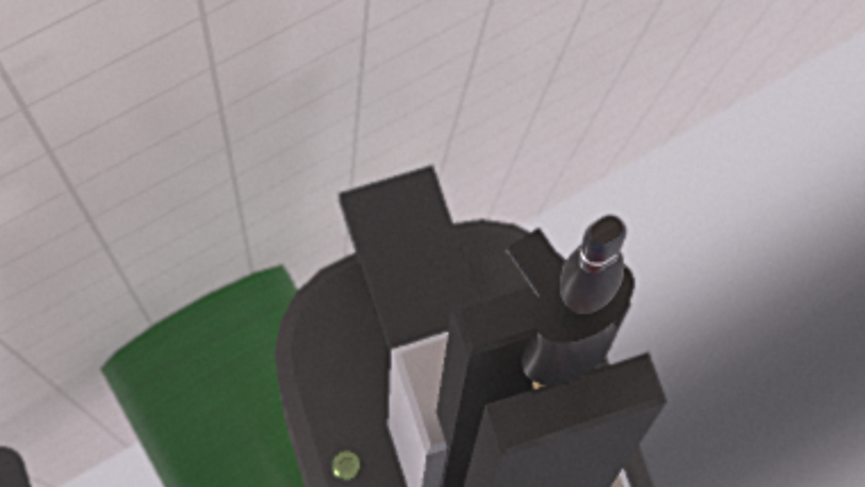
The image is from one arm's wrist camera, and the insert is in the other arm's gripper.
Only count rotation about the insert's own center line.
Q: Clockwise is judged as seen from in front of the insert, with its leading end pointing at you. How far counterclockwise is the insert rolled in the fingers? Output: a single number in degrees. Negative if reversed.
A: +15
